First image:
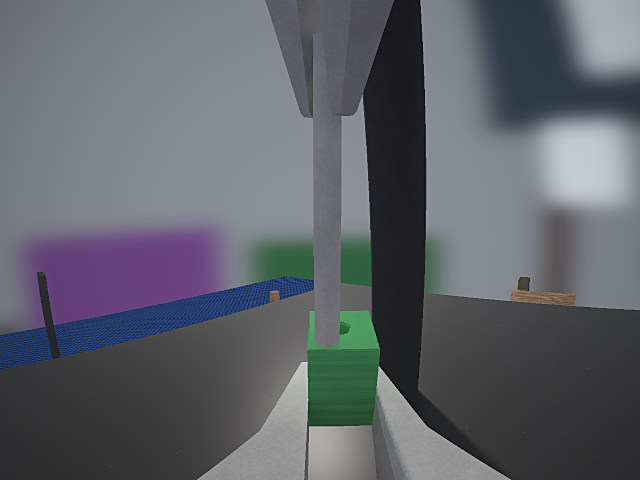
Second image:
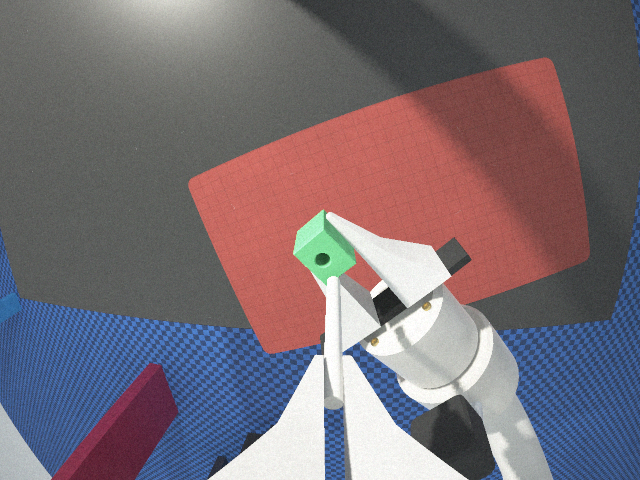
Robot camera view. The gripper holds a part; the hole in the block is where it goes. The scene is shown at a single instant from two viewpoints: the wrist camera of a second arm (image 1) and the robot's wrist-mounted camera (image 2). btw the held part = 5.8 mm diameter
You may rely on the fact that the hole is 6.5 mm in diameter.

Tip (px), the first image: [327, 341]
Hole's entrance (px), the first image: [337, 327]
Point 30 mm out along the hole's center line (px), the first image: [339, 214]
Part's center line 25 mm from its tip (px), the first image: [327, 235]
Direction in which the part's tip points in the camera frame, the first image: [0.00, 0.98, 0.22]
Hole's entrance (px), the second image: [322, 260]
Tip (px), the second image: [333, 282]
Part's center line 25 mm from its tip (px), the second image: [333, 315]
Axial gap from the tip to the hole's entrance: 2.1 mm
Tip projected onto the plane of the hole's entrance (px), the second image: [333, 279]
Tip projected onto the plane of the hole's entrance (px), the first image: [326, 348]
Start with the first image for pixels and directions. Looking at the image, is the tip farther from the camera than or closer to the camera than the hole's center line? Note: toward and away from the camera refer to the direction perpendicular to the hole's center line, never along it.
Closer
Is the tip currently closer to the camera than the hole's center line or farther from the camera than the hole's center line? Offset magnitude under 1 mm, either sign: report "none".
Closer
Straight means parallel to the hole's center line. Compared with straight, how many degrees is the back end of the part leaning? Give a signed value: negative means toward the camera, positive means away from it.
+2°
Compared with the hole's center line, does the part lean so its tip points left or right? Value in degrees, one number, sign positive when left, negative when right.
0
